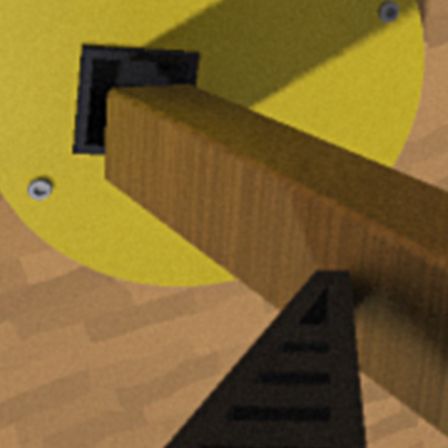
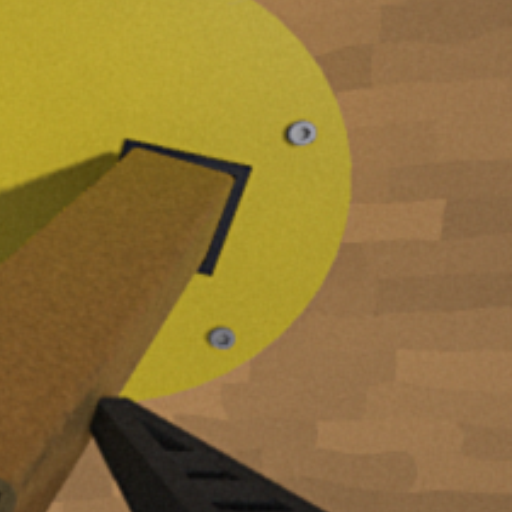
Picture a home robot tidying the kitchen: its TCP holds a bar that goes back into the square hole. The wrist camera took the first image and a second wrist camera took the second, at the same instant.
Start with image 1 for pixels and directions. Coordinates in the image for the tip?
[150, 132]
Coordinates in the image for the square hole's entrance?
[136, 104]
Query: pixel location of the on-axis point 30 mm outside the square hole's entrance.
[156, 169]
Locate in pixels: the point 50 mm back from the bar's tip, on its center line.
[286, 208]
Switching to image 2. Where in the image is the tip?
[167, 204]
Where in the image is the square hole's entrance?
[169, 208]
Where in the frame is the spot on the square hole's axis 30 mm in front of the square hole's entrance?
[189, 245]
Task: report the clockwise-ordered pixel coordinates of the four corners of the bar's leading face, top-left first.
[132, 146], [236, 176], [202, 263], [106, 229]
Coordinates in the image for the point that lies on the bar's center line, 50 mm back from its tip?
[87, 298]
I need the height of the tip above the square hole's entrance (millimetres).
8.6 mm
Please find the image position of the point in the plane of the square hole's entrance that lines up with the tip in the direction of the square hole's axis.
[162, 195]
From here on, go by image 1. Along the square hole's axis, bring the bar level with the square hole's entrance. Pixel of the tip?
[145, 115]
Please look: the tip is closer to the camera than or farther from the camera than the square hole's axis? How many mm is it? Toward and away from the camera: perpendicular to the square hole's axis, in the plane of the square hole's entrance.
Farther, 3.1 mm
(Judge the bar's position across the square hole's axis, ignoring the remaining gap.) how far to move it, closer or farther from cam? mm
closer, 3.1 mm
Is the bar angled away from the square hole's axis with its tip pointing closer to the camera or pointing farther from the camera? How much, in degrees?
Farther, 4°
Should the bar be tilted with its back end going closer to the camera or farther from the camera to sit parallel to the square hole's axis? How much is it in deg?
Farther, 4°
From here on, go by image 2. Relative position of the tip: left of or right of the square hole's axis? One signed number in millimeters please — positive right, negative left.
-1.6
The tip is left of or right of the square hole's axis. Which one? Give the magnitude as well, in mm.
Left, 1.6 mm
